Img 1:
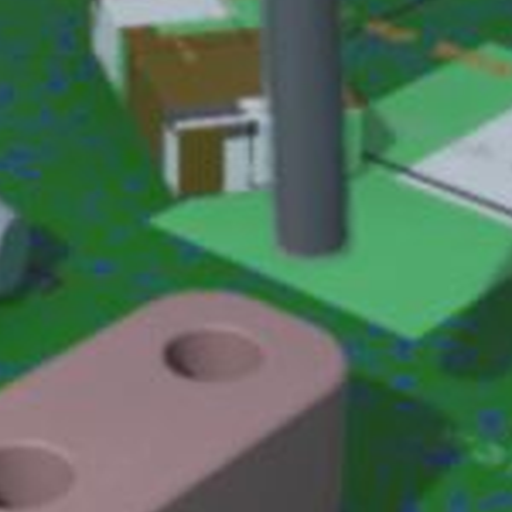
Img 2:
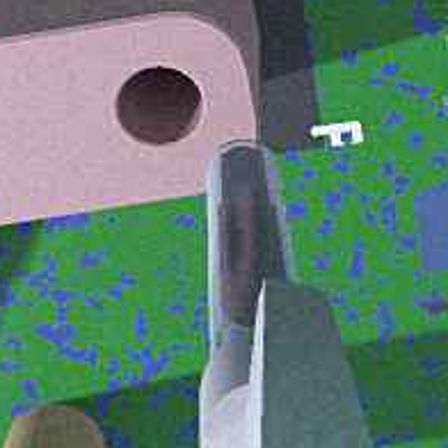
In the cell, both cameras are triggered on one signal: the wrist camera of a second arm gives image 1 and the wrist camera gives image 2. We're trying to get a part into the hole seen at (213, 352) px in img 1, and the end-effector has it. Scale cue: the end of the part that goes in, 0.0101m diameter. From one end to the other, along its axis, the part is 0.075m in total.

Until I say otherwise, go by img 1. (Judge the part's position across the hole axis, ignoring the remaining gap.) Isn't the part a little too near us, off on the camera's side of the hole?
No
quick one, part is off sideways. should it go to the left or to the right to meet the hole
to the left
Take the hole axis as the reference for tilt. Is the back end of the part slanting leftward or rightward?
It slants leftward.
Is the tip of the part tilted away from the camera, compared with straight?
No
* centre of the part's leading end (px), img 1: (313, 251)
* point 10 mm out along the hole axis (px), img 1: (214, 282)
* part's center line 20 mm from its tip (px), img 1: (305, 94)
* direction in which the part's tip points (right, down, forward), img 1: [0.04, 0.92, 0.39]
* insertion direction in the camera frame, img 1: [-0.05, 0.85, 0.52]
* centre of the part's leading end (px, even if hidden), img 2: (242, 171)
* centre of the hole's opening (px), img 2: (160, 106)
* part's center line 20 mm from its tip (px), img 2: (247, 223)
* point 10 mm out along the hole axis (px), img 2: (156, 137)
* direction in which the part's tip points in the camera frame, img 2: [-0.07, -0.19, 0.98]
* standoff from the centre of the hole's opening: 12.0 mm
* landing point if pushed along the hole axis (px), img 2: (243, 133)
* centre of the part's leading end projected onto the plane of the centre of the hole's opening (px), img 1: (309, 334)
